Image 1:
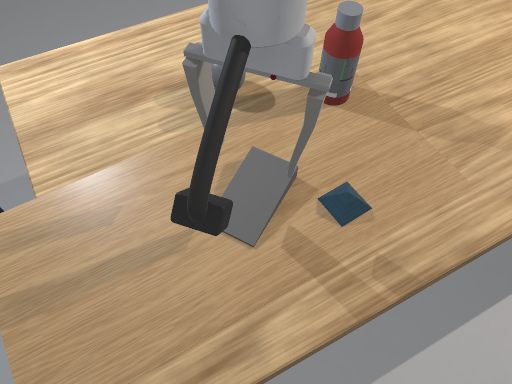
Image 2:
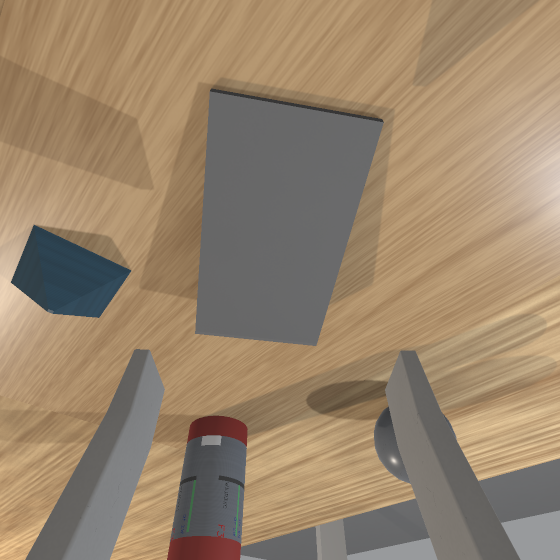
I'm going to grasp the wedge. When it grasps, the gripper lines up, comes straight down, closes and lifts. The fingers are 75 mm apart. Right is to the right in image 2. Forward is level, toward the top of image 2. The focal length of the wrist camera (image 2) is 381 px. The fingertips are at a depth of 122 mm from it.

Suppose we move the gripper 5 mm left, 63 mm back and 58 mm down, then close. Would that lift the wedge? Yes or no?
No

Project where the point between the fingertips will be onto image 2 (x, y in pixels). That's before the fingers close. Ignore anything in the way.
[267, 342]

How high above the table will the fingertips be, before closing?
9 mm

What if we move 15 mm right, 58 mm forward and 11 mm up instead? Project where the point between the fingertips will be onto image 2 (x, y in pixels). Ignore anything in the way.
[350, 257]

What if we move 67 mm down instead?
[276, 241]

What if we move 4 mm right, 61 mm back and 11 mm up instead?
[285, 476]

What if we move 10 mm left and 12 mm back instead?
[247, 391]
